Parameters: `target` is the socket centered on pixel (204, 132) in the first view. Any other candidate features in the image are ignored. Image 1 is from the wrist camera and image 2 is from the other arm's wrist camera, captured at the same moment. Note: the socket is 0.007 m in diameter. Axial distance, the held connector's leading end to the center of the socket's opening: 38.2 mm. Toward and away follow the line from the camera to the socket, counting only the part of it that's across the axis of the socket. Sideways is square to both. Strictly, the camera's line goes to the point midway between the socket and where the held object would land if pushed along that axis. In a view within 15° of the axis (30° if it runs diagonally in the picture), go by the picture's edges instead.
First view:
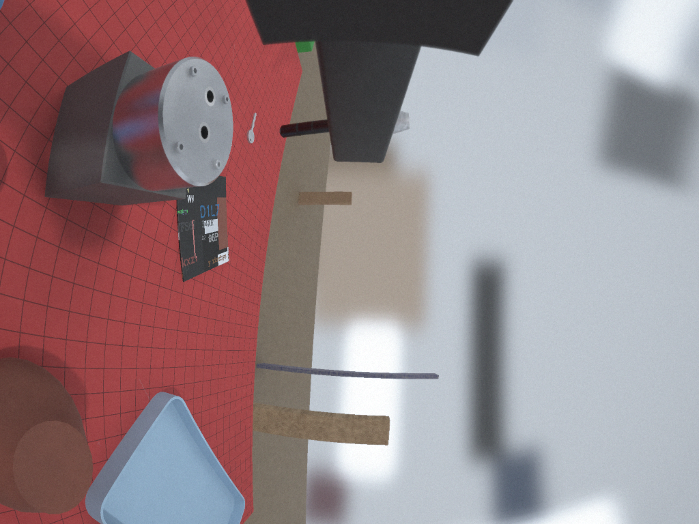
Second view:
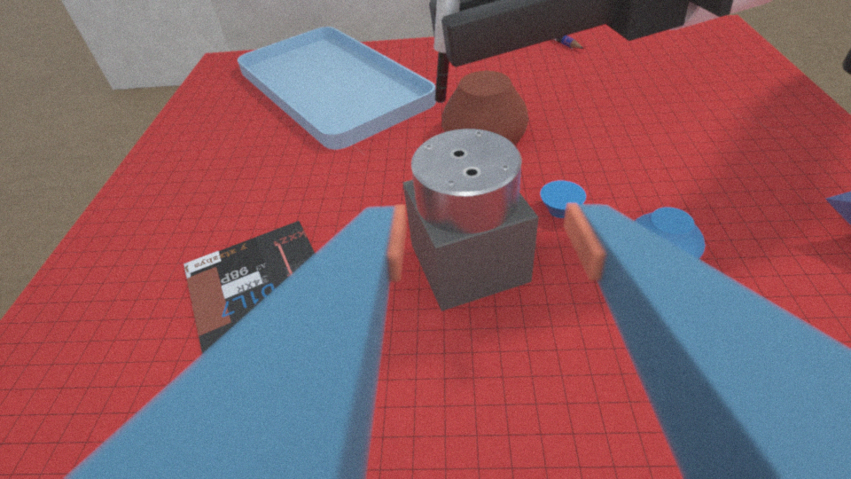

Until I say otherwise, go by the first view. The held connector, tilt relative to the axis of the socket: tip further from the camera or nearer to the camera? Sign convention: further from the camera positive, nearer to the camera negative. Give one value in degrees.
7

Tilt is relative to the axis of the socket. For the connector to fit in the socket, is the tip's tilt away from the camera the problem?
Yes

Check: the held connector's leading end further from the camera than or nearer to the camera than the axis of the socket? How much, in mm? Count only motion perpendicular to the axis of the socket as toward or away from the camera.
8.6 mm further

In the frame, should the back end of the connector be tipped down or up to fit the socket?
down

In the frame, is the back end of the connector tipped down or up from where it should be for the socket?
up

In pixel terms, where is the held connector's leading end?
(281, 131)

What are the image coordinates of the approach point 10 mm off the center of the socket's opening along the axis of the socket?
(221, 129)

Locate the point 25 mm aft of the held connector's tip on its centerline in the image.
(330, 125)

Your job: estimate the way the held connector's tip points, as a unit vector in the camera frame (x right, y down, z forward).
[-0.97, -0.03, 0.23]

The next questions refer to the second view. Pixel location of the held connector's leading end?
(440, 101)

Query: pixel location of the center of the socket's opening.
(458, 153)

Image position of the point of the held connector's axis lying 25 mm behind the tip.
(443, 57)

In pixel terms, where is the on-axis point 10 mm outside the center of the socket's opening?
(458, 140)

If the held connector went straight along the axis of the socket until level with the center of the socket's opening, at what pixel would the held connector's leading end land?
(443, 156)

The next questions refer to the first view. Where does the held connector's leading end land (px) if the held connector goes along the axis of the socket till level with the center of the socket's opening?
(213, 139)

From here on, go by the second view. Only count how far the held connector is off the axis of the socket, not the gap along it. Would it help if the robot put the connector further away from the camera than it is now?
Yes

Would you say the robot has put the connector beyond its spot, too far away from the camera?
No
